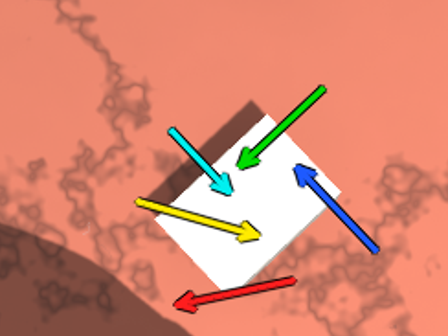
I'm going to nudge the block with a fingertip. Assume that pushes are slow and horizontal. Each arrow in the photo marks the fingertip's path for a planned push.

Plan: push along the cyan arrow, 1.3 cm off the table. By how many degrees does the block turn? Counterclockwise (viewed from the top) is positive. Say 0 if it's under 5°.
0
